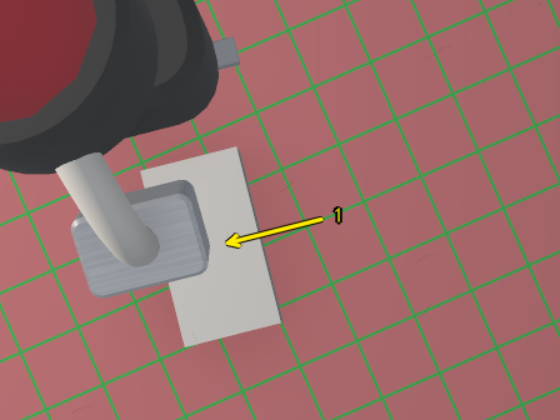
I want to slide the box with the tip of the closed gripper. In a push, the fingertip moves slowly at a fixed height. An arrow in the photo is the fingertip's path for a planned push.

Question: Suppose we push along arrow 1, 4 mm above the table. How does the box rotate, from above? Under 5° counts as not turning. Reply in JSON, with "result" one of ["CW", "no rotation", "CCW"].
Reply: {"result": "no rotation"}
